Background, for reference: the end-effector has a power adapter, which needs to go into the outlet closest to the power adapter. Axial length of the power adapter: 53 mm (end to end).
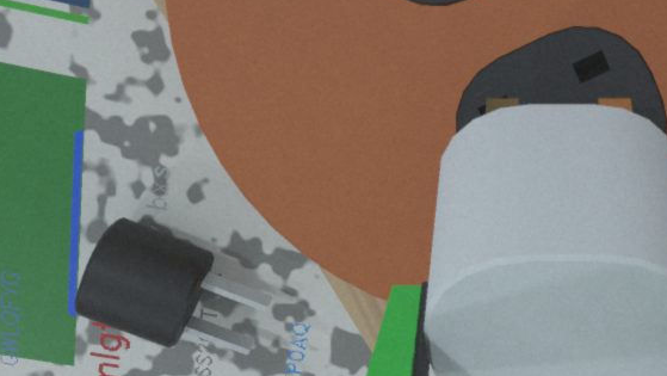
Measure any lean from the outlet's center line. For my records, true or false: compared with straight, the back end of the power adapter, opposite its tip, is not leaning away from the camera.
False

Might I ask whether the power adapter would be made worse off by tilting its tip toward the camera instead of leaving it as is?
Yes

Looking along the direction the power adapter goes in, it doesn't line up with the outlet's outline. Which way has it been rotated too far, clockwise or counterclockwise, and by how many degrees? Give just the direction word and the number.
clockwise 24.8

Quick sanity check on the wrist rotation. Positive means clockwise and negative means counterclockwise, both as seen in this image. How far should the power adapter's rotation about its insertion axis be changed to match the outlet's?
-24.8°

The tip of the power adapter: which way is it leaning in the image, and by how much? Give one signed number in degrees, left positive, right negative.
-3.5°

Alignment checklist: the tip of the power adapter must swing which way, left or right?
left

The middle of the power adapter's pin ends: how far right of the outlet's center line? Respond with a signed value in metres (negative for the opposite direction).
-0.001

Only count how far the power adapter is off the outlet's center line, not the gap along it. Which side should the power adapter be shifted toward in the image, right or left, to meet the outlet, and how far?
Right, 1 mm

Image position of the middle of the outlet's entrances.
[561, 129]

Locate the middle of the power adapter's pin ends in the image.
[557, 143]

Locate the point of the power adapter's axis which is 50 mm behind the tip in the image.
[562, 332]

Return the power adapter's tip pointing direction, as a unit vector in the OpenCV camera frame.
[0.00, -0.75, 0.66]

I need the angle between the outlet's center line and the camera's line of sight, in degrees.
15.2°

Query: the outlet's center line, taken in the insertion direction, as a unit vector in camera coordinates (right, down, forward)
[-0.01, -0.43, 0.90]

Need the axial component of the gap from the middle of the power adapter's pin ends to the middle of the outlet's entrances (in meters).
0.009 m

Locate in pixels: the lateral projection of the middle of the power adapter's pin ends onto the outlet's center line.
[563, 140]

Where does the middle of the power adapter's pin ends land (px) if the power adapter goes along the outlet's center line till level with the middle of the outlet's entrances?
[555, 131]
